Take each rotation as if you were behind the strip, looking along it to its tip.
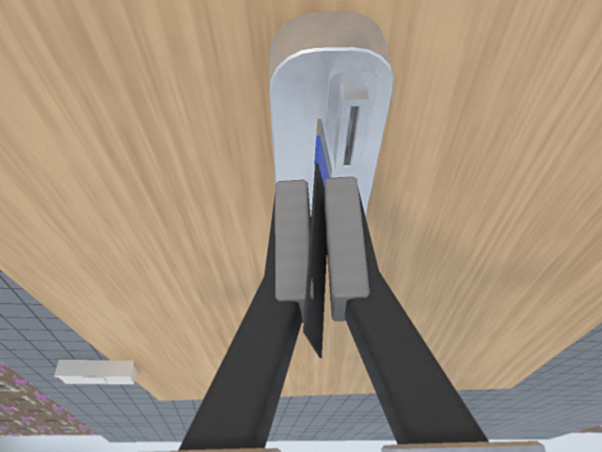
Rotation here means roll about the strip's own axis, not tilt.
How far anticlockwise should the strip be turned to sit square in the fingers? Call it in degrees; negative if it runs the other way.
-7
